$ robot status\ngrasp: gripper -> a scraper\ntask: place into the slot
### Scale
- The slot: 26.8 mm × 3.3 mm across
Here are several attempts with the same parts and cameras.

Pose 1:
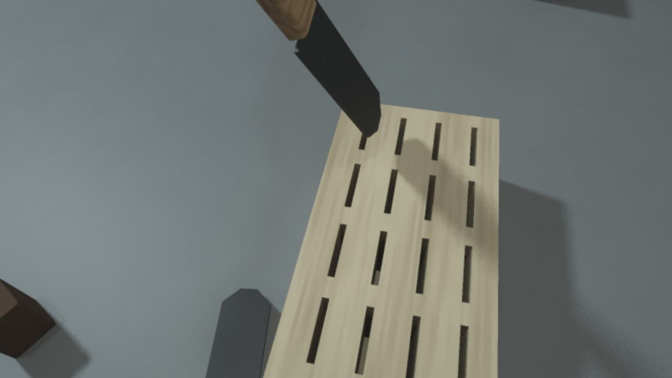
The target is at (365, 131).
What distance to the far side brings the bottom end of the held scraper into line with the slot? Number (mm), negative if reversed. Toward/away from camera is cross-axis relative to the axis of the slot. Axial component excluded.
+5
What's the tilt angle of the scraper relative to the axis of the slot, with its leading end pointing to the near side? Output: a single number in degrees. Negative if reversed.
-12
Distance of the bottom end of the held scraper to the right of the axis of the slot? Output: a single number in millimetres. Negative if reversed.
+7
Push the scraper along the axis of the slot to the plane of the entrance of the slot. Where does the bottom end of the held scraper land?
(377, 138)
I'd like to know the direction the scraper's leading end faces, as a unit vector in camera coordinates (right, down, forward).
[0.46, 0.38, 0.81]

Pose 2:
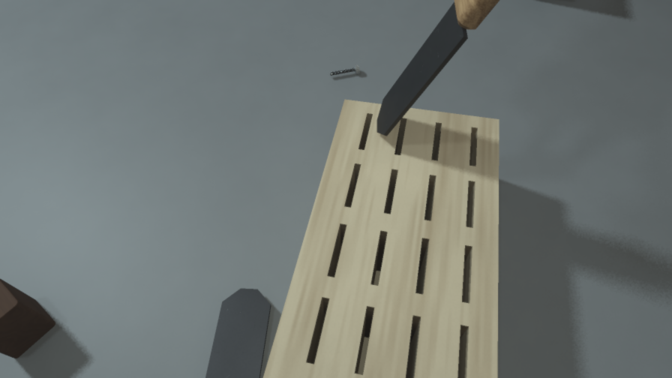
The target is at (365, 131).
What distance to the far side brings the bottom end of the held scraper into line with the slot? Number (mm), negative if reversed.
-2
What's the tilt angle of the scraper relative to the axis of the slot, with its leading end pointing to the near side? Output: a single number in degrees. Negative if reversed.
0
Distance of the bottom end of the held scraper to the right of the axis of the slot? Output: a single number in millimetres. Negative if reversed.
+6
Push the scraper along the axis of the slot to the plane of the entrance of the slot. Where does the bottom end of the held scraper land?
(377, 128)
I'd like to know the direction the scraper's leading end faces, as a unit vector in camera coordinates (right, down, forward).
[-0.39, 0.49, 0.78]

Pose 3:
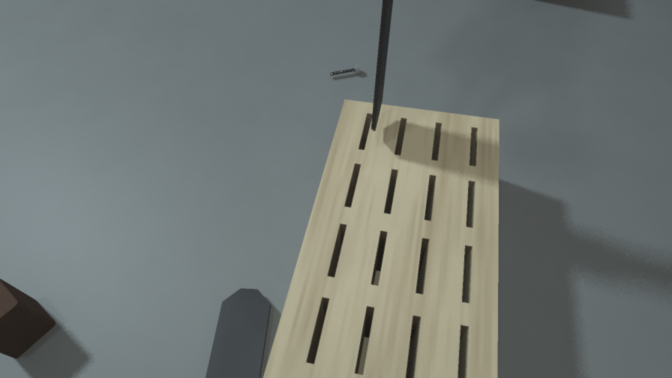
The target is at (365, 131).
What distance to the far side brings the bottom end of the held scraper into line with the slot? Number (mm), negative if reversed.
+1
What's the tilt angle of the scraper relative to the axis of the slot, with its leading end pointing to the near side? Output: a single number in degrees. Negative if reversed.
+9
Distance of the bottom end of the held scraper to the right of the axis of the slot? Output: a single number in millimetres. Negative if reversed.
+5
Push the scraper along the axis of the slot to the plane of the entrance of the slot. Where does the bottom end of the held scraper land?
(375, 132)
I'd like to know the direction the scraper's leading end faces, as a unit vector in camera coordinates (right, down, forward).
[-0.01, 0.69, 0.72]

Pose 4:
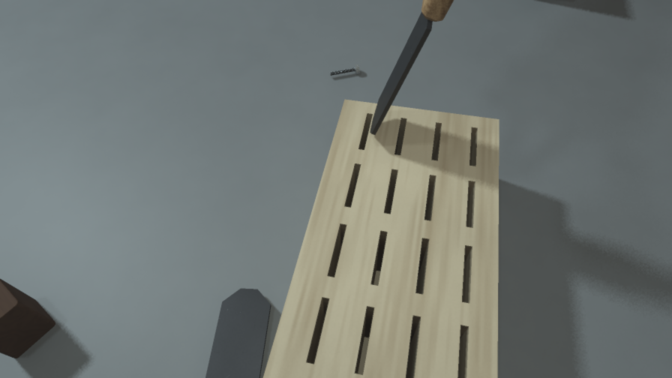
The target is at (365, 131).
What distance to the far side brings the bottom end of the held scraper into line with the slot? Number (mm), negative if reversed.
-2
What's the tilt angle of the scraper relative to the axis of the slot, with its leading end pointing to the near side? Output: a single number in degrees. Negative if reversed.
-2
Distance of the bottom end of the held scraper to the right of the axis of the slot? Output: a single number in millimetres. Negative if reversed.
+3
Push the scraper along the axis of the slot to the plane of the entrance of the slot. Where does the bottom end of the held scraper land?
(371, 129)
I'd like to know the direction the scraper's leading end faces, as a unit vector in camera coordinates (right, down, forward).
[-0.25, 0.51, 0.82]
